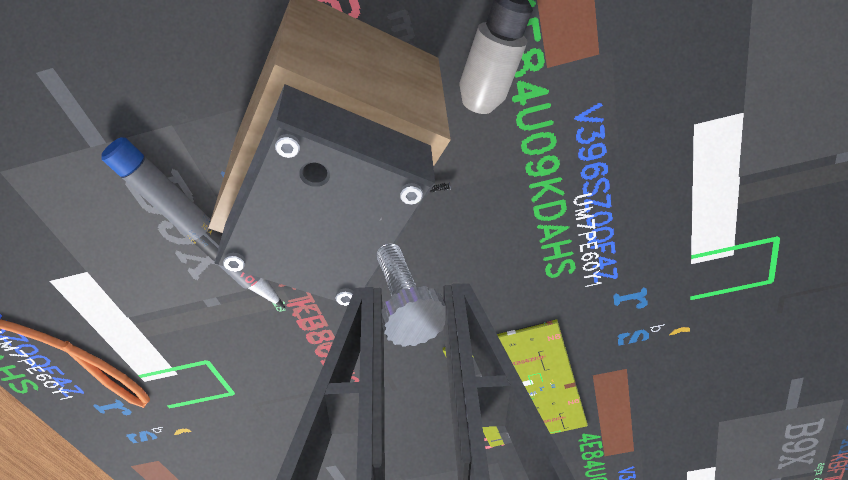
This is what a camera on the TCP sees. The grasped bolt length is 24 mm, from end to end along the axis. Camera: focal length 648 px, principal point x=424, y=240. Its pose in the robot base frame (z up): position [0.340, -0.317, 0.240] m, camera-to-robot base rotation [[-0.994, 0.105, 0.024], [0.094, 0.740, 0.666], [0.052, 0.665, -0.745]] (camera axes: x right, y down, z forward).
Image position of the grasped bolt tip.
x=388, y=252

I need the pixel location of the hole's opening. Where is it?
x=314, y=174

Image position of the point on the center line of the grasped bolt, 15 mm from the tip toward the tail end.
x=405, y=295

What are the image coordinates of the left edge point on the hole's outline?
x=302, y=173

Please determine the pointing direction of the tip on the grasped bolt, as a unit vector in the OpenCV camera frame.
[-0.30, -0.63, 0.72]

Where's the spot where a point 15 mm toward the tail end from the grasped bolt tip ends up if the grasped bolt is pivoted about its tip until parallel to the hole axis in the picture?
x=388, y=298

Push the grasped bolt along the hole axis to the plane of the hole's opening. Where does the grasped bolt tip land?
x=386, y=146

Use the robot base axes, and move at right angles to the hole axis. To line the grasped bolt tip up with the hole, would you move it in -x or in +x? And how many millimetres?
22.5 mm +x

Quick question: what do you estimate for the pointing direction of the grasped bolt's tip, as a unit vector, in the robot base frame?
[0.25, -0.01, -0.97]

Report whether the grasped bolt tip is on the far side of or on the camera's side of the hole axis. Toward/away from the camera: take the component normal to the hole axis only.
camera's side

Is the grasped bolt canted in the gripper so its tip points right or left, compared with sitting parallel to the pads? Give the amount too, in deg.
14° left

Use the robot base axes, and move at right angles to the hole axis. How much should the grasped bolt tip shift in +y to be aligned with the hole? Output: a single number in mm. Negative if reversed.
+7.0

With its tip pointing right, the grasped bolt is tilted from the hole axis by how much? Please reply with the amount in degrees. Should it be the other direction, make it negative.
-14

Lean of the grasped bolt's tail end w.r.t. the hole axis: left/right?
right

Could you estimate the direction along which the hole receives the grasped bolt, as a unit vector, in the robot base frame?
[0.00, 0.00, -1.00]

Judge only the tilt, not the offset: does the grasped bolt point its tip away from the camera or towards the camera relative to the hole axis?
away

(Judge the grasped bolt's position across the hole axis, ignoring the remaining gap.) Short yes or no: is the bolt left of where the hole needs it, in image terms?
No

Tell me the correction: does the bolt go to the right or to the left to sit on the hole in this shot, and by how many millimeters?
To the left, 20.4 millimeters
